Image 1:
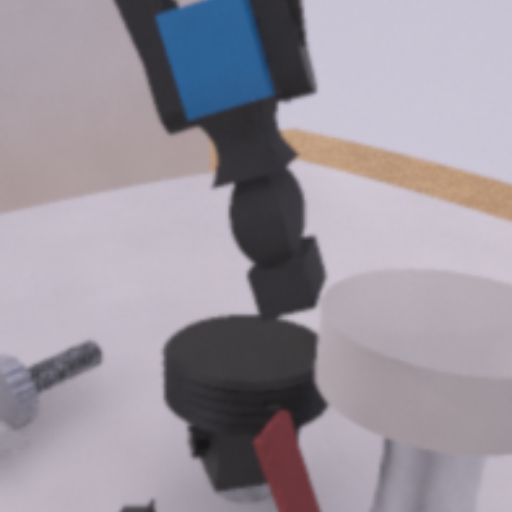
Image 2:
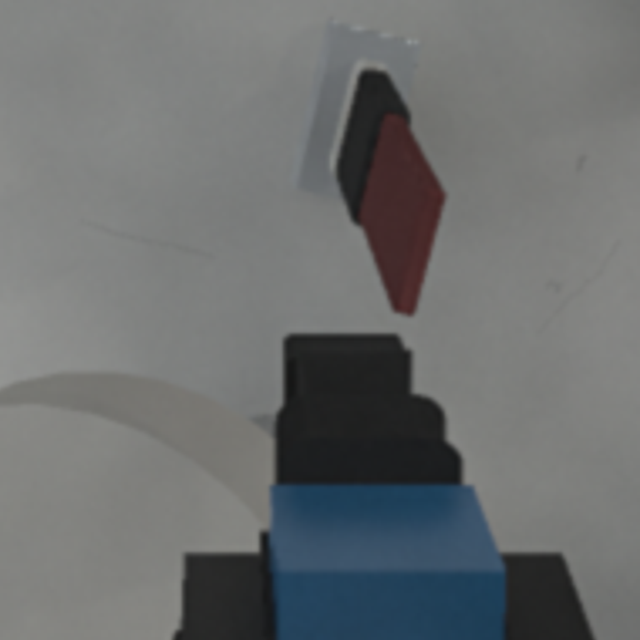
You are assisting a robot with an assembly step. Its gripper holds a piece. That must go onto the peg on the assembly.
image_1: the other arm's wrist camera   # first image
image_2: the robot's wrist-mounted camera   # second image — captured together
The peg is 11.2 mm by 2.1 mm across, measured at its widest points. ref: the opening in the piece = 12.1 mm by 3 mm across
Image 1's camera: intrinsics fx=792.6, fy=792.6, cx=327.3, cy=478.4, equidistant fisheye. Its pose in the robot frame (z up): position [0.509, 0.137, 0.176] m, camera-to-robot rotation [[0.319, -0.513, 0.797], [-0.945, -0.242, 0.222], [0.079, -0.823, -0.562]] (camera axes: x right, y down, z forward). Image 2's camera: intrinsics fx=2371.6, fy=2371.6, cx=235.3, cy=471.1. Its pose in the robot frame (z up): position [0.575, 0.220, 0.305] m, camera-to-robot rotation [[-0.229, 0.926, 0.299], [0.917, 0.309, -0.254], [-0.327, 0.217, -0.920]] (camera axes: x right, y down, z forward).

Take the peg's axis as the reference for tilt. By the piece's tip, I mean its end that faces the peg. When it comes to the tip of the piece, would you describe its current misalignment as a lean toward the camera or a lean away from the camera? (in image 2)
Away
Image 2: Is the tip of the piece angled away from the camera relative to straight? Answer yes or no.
yes
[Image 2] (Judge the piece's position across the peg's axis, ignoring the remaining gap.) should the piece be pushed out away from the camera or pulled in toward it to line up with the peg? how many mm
pulled in toward the camera, 8.7 mm
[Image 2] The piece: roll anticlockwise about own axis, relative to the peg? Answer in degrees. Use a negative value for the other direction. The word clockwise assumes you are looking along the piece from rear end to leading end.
13
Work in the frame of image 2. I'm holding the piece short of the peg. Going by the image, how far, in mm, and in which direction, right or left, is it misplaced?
11.0 mm, left
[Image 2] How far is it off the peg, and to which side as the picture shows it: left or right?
11.0 mm to the left
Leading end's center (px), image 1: (295, 297)
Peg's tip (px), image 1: (270, 424)
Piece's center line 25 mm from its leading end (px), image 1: (253, 157)
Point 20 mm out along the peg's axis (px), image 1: (233, 311)
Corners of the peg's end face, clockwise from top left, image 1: (278, 410), (285, 410), (261, 438), (255, 439)
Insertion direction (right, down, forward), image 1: [0.27, 0.86, 0.44]
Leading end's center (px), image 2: (340, 446)
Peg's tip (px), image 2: (419, 253)
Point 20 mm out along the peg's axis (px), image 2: (445, 312)
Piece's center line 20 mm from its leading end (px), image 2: (356, 521)
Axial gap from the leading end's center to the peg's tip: 16.9 mm
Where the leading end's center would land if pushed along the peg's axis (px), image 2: (327, 386)
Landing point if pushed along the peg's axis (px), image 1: (322, 387)
